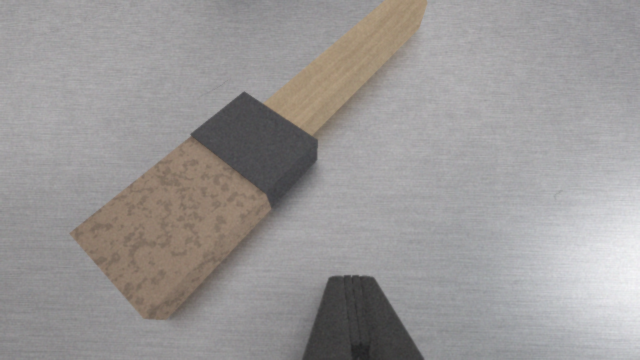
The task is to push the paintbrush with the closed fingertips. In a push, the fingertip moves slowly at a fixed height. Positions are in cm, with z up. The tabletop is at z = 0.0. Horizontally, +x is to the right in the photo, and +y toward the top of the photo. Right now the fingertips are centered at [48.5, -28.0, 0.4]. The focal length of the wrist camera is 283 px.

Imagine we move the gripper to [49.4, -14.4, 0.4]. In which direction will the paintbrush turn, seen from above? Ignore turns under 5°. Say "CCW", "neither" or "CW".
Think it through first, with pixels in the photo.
The push goes from [350, 282] to [355, 8].
In the photo, it goes mostly up.
The center of mass is at [284, 122]. Projected to the push's height, it's at [285, 126].
The push's line passes right of the center of mass.
Pushing up, right of the center of mass, turns it counterclockwise.
Answer: CCW

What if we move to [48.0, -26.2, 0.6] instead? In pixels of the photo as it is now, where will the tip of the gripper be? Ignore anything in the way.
[332, 225]

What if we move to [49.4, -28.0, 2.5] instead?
[401, 269]
